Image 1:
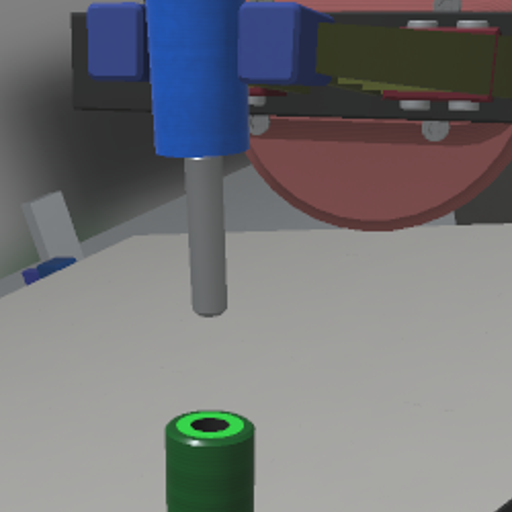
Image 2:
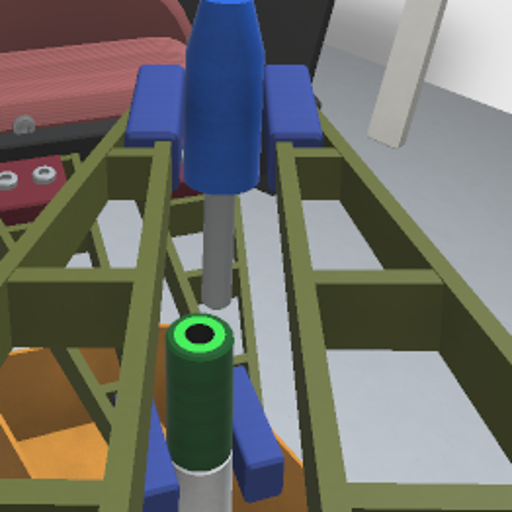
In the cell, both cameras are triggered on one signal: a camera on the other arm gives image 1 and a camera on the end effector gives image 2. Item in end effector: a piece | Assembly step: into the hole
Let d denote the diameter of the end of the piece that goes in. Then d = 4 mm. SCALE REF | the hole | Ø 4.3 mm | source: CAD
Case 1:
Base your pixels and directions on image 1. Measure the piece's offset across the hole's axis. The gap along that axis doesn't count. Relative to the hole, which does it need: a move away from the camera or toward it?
toward
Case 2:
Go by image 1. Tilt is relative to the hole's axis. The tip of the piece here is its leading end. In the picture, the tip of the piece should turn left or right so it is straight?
left
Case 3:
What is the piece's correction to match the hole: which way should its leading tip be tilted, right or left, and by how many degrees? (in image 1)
Left, 3 degrees
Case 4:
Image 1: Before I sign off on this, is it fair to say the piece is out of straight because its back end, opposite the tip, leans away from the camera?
No
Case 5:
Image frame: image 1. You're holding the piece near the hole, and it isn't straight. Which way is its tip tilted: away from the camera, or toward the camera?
away
